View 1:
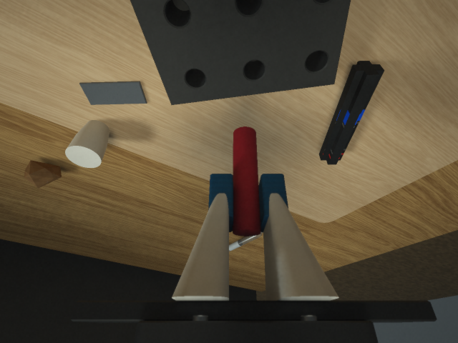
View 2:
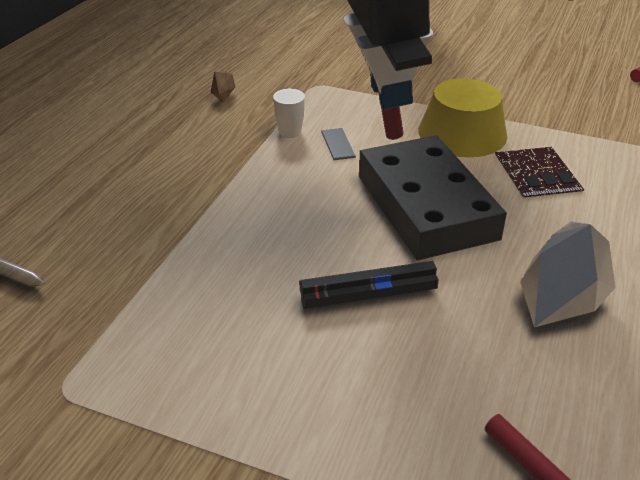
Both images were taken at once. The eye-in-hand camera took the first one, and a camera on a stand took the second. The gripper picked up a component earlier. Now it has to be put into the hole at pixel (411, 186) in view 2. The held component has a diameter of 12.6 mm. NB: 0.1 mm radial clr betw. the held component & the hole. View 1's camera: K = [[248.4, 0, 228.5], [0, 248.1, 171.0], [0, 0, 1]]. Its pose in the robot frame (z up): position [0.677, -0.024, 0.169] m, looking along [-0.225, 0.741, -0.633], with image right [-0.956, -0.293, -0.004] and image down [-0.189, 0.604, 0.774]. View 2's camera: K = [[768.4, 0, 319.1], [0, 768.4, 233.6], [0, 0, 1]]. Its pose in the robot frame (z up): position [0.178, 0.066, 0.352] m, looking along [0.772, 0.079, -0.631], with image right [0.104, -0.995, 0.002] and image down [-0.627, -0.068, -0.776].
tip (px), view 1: (244, 133)
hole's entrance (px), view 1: (254, 70)
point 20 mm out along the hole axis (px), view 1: (256, 89)
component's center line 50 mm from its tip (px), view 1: (246, 223)
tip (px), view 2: (394, 134)
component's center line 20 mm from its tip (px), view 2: (390, 110)
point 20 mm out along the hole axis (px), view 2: (413, 164)
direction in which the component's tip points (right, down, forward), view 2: [0.20, 0.74, 0.64]
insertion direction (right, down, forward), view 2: [0.00, 0.78, 0.63]
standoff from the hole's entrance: 41.9 mm
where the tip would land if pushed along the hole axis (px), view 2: (391, 183)
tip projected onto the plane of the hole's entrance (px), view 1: (242, 90)

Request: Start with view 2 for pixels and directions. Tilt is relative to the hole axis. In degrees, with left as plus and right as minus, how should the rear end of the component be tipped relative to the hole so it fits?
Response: -11°

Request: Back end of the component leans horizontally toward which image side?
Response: Left

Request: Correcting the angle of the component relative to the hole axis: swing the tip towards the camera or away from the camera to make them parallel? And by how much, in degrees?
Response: towards, 3 deg

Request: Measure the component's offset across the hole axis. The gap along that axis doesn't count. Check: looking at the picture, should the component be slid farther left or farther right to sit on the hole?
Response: Farther right

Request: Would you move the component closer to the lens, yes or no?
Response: Yes

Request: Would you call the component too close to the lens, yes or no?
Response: No

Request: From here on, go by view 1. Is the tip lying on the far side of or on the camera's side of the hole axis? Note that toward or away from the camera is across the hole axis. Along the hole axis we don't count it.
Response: far side

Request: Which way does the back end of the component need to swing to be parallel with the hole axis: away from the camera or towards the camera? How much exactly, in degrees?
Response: towards, 11 deg

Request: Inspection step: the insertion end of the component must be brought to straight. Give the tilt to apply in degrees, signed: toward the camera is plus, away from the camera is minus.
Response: -11°
